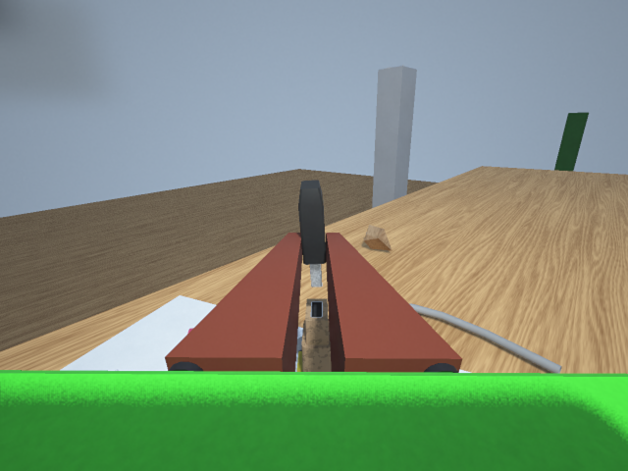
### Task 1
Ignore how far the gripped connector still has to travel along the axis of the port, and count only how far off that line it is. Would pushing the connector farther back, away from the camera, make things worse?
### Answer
No
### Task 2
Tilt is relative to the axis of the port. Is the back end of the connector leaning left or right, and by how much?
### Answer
Left, 2°
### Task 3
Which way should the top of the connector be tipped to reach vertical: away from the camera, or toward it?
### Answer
away
